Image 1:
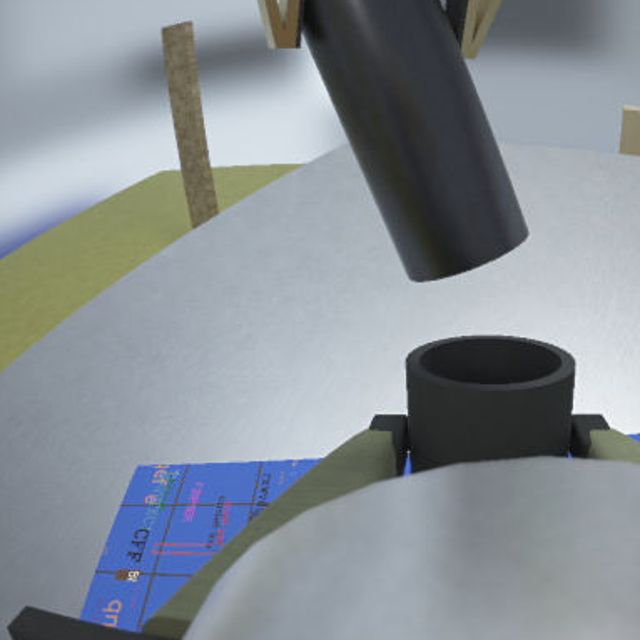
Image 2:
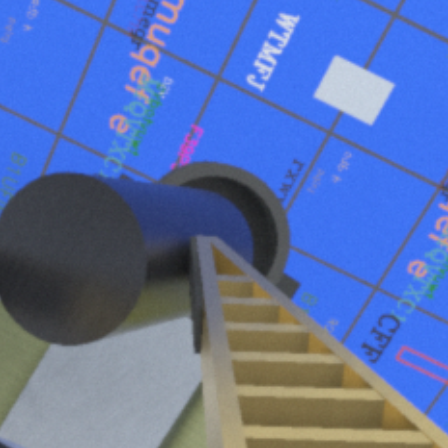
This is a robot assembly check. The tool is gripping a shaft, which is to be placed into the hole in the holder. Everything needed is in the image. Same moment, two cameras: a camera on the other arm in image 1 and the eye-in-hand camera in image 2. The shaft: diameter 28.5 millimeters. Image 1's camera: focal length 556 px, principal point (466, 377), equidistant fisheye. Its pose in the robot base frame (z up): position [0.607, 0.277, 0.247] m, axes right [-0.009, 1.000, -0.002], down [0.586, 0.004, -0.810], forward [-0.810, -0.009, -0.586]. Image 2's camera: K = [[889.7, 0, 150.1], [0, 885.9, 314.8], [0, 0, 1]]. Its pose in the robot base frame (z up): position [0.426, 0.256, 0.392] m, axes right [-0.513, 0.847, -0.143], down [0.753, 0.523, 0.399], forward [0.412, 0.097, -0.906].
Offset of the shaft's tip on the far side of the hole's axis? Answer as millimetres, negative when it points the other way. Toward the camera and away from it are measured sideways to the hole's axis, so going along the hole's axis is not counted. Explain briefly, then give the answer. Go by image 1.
Tip at (467, 252), hole at (490, 358)
Gap along the axis ≈ 25.5 mm
Pushed straight in, it lands at (467, 362)
Its miss has a component of 4.1 px nearer to the camera
Scale that way ≈ 1.37 px/mm
Offset = 4.1 / 1.37 = 3.0 mm
Answer: -3.0
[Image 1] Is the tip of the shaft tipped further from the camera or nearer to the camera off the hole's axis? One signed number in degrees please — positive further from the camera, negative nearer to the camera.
+8
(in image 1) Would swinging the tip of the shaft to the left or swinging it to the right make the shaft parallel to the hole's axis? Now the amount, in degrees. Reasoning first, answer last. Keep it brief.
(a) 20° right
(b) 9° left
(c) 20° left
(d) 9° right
Tip at (467, 252)
50 mm back along its center line: (380, 39)
If it were straight, that would be at (467, 28)
The difference has a component of 84.0 px to the left
At about 4.79 px/mm, that's 84.0 / 4.79 = 17.5 mm
Its rear end leans asin(17.5 / 50) = 20° that way, so its tip points to the right
Answer: c
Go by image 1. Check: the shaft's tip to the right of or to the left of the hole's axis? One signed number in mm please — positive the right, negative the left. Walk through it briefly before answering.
Tip at (467, 252), hole at (490, 358)
Gap along the axis ≈ 25.5 mm
Pushed straight in, it lands at (467, 362)
Its miss has a component of 23.1 px to the left
Scale that way ≈ 4.27 px/mm
Offset = 23.1 / 4.27 = 5.4 mm
Answer: -5.4
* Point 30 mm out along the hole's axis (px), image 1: (492, 231)
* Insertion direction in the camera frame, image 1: [0.00, 0.94, 0.35]
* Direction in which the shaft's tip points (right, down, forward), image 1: [0.35, 0.83, 0.44]
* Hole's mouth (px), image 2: (212, 241)
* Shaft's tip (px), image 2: (193, 251)
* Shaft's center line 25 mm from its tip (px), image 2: (153, 253)
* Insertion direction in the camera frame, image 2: [0.00, -0.19, 0.98]
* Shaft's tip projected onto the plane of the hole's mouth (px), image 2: (188, 239)
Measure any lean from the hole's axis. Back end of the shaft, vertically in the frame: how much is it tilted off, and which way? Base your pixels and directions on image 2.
5°, up
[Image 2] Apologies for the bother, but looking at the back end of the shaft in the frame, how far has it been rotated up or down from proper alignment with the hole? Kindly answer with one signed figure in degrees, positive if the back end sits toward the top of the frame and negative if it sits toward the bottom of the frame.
+5°
